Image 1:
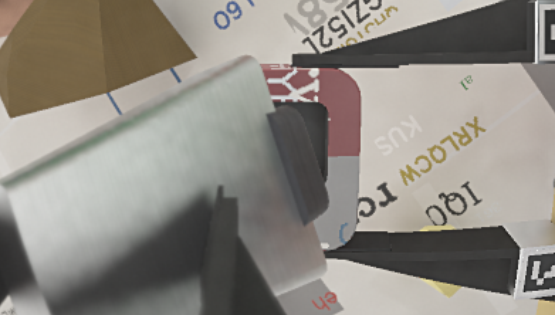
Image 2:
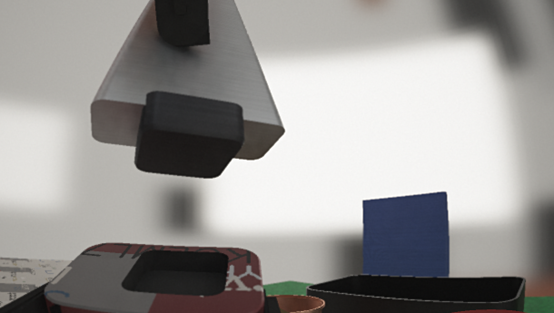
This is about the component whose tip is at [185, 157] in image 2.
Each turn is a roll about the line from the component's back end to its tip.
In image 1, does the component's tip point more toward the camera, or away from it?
Away

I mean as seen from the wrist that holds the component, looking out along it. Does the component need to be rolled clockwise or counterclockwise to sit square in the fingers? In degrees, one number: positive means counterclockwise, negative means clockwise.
-22.4

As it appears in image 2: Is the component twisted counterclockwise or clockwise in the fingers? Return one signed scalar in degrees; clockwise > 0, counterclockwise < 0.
22.4

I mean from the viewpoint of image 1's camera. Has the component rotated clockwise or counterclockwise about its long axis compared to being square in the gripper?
Counterclockwise
